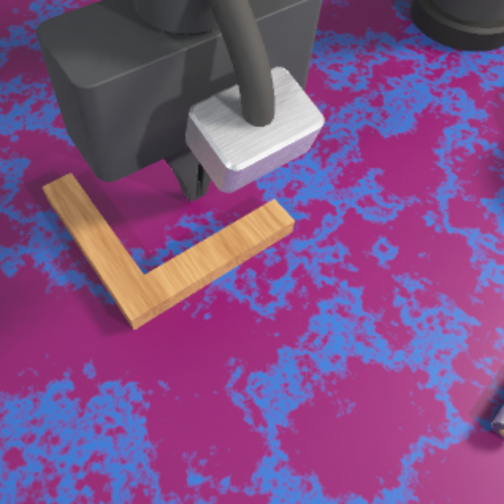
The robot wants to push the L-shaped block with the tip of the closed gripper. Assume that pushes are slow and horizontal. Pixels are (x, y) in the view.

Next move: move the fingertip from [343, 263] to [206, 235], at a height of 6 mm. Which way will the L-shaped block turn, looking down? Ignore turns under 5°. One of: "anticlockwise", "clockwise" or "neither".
anticlockwise
